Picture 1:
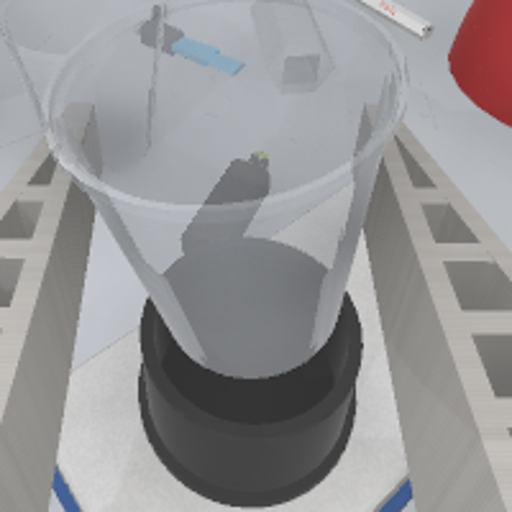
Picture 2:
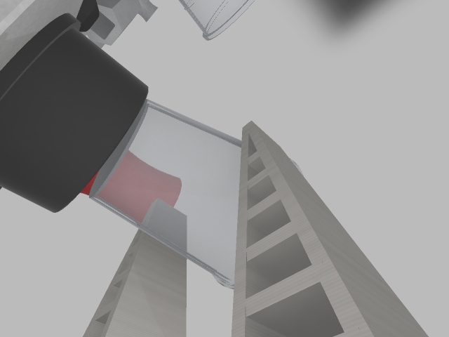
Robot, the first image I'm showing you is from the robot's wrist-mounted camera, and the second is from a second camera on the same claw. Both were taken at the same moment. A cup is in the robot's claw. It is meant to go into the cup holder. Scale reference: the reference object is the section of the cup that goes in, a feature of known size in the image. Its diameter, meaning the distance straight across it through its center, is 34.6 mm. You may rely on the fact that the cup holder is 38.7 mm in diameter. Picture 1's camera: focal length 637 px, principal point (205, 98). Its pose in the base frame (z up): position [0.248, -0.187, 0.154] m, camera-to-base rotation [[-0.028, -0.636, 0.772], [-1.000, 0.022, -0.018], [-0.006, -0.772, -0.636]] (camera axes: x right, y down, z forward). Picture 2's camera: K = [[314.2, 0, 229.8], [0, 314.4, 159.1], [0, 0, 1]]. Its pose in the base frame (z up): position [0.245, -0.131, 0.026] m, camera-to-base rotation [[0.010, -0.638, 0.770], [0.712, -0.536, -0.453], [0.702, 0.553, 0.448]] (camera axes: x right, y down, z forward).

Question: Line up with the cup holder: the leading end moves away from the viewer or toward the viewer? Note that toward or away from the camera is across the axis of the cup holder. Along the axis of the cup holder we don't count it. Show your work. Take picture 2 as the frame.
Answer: Picture 2: leading end at (117, 146), cup holder at (101, 145)
Picture 1: leading end at (251, 294), cup holder at (250, 324)
Let g be the gap along the axis, d the offset away from picture 2's camera, and s the offset downward in picture 2
s ≈ -2.4 mm
In picture 2 it looks 3.9 mm out along the axis: 0.99 g - 0.13 d = 3.9
In picture 1 it looks 5.6 mm out along the axis: 0.52 g + 0.72 d - 0.47 s = 5.6
Solving: g = 4.3 mm, d = 3.1 mm
So: toward
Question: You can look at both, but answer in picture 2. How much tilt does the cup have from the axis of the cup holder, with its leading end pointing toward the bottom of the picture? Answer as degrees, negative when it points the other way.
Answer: +6
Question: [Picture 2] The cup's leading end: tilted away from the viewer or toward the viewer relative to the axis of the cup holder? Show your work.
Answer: Leading end at (117, 146)
30 mm back along its center line: (198, 188)
If it were straight, that would be at (191, 195)
The difference has a component of 2.4 px toward the viewer
At about 1.21 px/mm, that's 2.4 / 1.21 = 2.0 mm
Its rear end leans asin(2.0 / 30) = 4° that way, so its leading end points away from the viewer
So: away
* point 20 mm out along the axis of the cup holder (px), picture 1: (254, 263)
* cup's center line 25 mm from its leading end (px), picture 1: (239, 211)
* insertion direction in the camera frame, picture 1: [0.01, 0.77, 0.64]
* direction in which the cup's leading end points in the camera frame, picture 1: [0.13, 0.78, 0.62]
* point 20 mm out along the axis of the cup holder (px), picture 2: (157, 181)
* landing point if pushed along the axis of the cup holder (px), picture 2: (105, 138)
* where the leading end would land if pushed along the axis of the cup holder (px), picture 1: (250, 307)
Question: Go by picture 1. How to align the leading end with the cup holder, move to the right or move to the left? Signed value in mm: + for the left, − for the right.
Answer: -0.3
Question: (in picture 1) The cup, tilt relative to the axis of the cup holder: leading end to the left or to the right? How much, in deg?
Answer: 7° right
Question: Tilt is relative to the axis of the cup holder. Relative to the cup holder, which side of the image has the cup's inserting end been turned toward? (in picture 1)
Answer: Right
